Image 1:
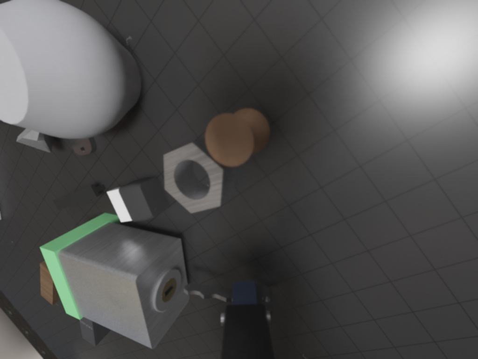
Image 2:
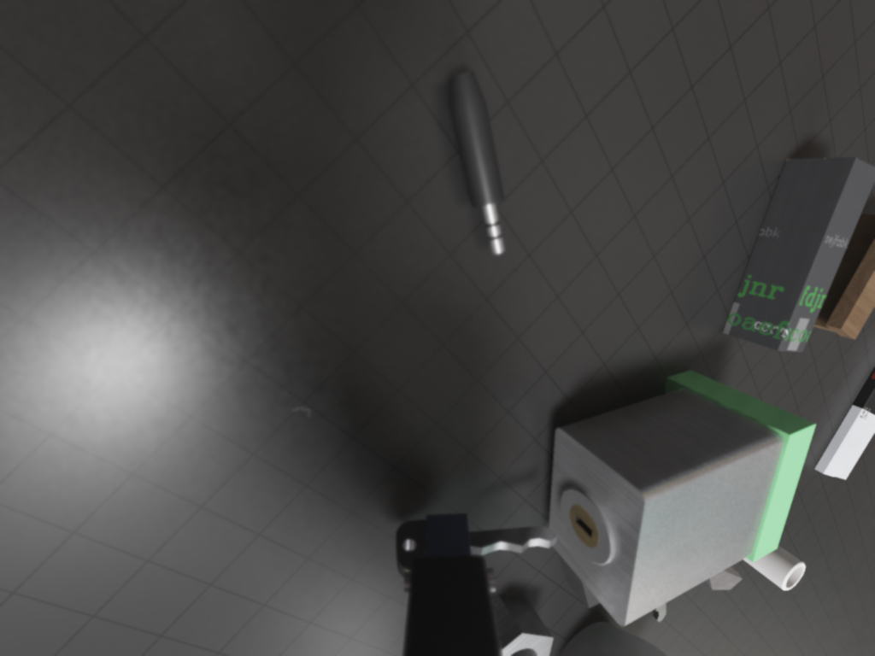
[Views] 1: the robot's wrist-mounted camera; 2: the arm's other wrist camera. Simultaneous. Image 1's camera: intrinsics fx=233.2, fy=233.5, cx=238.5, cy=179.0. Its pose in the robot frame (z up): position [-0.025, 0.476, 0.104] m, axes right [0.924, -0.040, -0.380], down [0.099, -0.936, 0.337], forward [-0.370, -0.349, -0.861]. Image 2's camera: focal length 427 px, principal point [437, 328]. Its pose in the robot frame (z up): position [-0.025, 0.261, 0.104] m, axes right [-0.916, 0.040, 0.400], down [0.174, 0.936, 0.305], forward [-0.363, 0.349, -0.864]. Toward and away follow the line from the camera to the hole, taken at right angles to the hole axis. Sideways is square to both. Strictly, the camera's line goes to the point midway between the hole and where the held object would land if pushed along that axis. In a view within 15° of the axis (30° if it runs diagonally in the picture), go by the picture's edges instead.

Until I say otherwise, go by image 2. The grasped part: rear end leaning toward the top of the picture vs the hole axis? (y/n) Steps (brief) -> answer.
Tip at [555, 537]
50 mm back along its center line: [397, 551]
If it were straight, that would be at [406, 600]
The difference has a component of 50.5 px toward the top of the picture
At about 3.93 px/mm, that's 50.5 / 3.93 = 12.8 mm
Its rear end leans asin(12.8 / 50) = 15° that way, so its tip points toward the bottom of the picture
Answer: yes
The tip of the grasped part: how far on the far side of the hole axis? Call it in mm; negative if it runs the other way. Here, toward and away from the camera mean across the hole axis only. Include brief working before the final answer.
Image 2: tip at [555, 537], hole at [583, 525]
Image 1: tip at [184, 288], hole at [169, 289]
Let g be the gap along the axis, d the offset away from image 2's camera, and s the offset downward in image 2
s ≈ -0.3 mm
In image 2 it looks 9.7 mm out along the axis: 0.86 g + 0.52 d = 9.7
In image 1 it looks -3.0 mm across the axis (down is positive): -0.96 d + 0.29 s = -3.0
Solving: g = 9.4 mm, d = 3.0 mm
Answer: 3.0
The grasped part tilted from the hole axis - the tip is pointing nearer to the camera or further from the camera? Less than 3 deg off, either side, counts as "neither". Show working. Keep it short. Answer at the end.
If it were straight, the grasped part would be seen about 62° from end-on
It's seen about 67° from end-on
Its rear end leans 67 - 62 = 5° further from the camera, so its tip points nearer to the camera
Answer: nearer
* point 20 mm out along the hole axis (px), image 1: [198, 299]
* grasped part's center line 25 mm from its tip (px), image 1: [227, 295]
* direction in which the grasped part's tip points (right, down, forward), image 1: [-0.99, -0.11, 0.11]
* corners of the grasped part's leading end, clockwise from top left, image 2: [554, 530], [557, 536], [555, 543], [553, 537]
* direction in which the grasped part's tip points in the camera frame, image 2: [0.99, 0.00, 0.17]
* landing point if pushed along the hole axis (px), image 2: [578, 526]
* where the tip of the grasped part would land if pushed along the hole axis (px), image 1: [171, 284]
